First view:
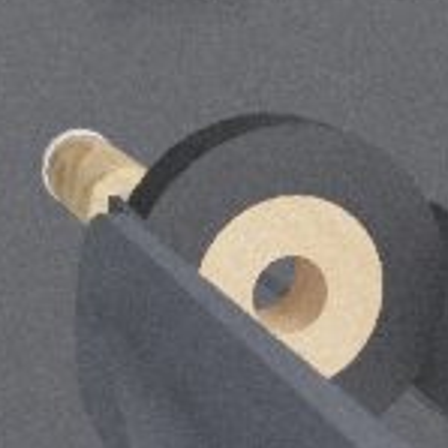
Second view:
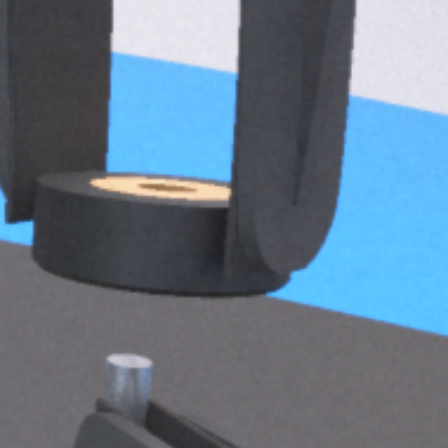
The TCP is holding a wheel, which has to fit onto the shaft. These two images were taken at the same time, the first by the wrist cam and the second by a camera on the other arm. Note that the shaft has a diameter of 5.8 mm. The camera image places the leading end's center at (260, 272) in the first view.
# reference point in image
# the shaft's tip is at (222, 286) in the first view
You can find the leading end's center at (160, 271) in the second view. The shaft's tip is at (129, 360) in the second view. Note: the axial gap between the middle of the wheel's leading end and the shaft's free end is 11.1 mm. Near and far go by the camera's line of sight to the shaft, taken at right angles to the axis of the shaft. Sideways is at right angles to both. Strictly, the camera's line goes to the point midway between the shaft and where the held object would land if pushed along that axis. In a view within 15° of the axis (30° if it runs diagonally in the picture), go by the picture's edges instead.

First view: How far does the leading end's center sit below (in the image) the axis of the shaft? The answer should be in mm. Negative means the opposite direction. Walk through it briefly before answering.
Leading end at (260, 272), shaft at (222, 286)
Gap along the axis ≈ 11.1 mm
Pushed straight on, it lands at (229, 249)
Its miss has a component of 37.3 px toward the top of the picture
Scale that way ≈ 8.93 px/mm
Offset = 37.3 / 8.93 = 4.2 mm
Answer: -4.2
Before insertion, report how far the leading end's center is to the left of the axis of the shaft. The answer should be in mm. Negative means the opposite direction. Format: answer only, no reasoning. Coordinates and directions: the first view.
-0.5
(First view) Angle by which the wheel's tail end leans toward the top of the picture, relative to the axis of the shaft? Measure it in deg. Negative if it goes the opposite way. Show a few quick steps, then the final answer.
Leading end at (260, 272)
10 mm back along its center line: (288, 293)
If it were straight, that would be at (291, 295)
The difference has a component of 2.1 px toward the top of the picture
At about 10.04 px/mm, that's 2.1 / 10.04 = 0.2 mm
Its tail end leans asin(0.2 / 10) = 1° that way, so its leading end points toward the bottom of the picture
Answer: 1
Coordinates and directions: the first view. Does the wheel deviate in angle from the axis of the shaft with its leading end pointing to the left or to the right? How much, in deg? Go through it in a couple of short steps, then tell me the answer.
Leading end at (260, 272)
10 mm back along its center line: (288, 293)
If it were straight, that would be at (291, 295)
The difference has a component of 2.7 px to the left
At about 9.59 px/mm, that's 2.7 / 9.59 = 0.3 mm
Its tail end leans asin(0.3 / 10) = 2° that way, so its leading end points to the right
Answer: right, 2°
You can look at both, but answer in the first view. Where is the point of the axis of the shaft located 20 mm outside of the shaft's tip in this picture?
(279, 334)
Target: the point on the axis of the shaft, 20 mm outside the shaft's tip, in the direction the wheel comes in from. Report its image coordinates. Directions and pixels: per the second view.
(144, 203)
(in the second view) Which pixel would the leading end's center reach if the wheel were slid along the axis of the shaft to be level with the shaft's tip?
(152, 356)
